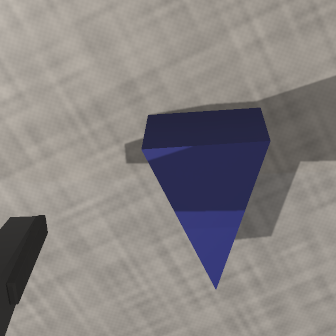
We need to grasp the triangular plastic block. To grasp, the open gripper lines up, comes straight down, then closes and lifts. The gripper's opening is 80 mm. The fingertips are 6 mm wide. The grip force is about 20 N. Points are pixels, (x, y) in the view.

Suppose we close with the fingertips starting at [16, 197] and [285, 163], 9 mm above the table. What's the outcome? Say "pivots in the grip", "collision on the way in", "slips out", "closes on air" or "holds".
holds
